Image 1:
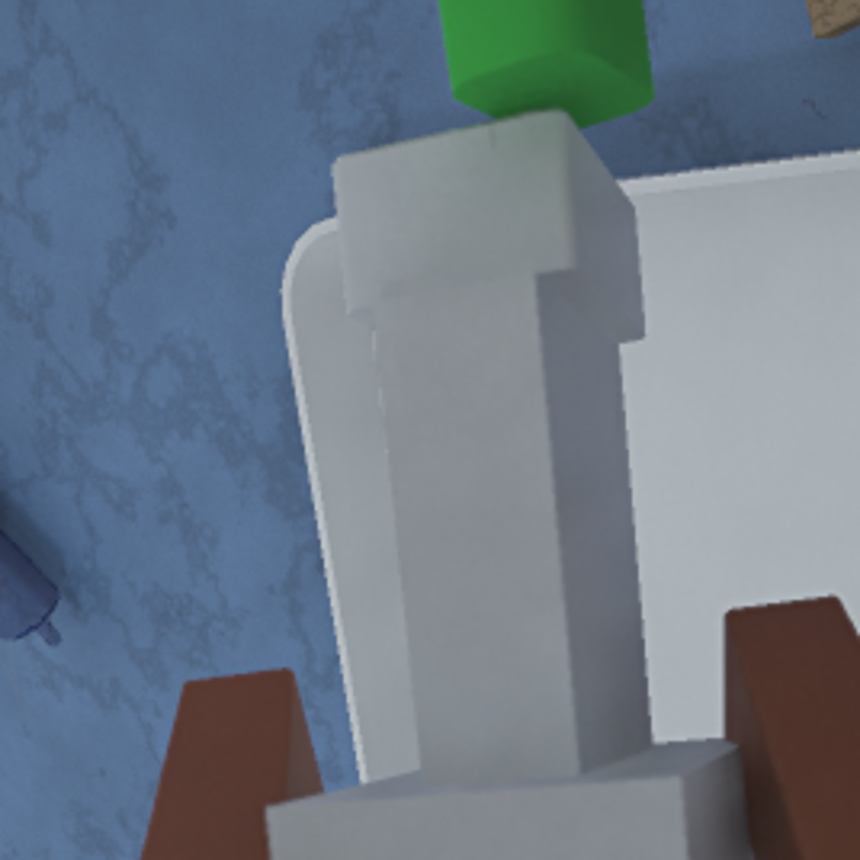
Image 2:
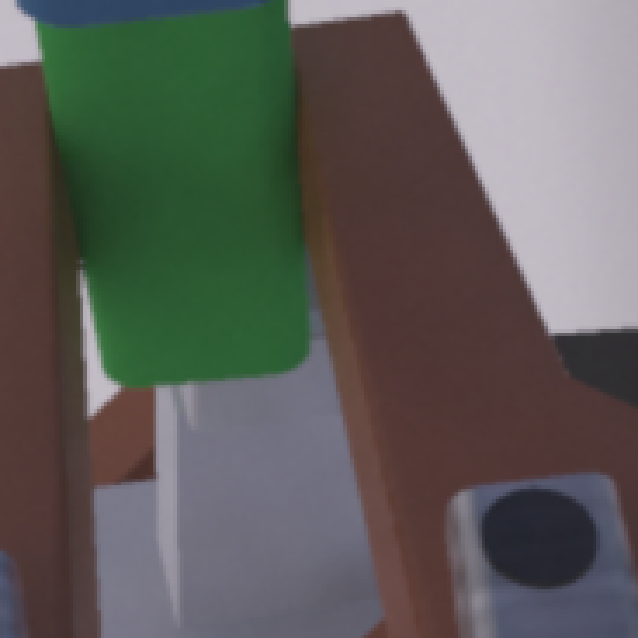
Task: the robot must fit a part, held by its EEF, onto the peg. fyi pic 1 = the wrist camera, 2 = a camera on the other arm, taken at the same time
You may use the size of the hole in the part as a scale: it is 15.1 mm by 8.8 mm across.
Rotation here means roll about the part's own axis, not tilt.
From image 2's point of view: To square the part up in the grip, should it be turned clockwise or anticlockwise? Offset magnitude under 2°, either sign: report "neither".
anticlockwise
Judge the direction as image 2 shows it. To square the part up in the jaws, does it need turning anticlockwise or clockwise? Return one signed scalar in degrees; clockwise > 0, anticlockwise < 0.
-16.4
